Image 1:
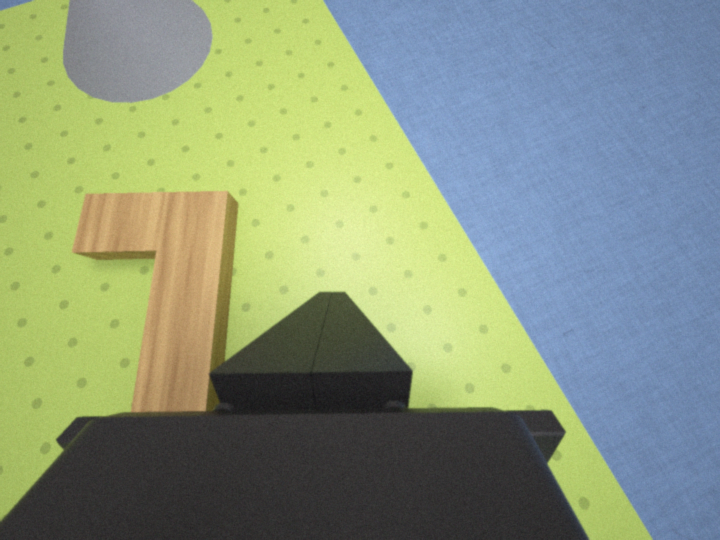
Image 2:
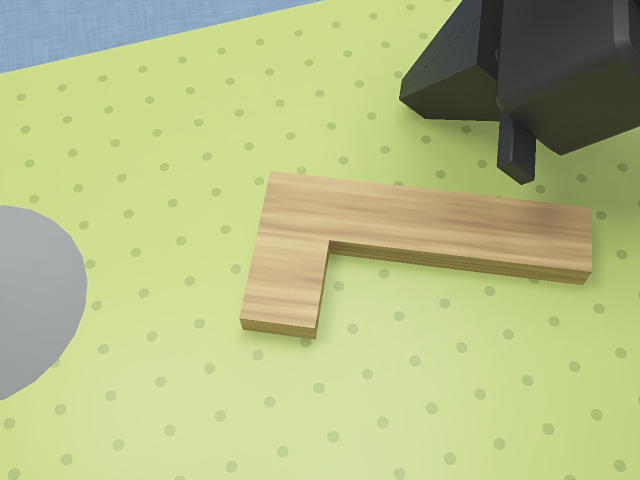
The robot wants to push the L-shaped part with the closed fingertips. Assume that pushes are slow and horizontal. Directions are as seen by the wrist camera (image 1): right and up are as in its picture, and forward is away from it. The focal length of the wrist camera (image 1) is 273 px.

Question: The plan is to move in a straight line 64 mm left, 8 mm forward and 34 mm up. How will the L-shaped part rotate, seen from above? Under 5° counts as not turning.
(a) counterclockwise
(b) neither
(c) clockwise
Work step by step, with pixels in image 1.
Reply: The push goes from (333, 306) to (187, 225).
In image 1, it goes mostly left.
The center of mass is at (173, 308).
The push's line passes above the center of mass.
Pushing left, above the center of mass, turns it counterclockwise.
Answer: a

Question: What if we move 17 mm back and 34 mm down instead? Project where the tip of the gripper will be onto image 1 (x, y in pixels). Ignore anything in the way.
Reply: (328, 413)

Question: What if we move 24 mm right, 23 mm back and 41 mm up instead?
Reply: (400, 187)
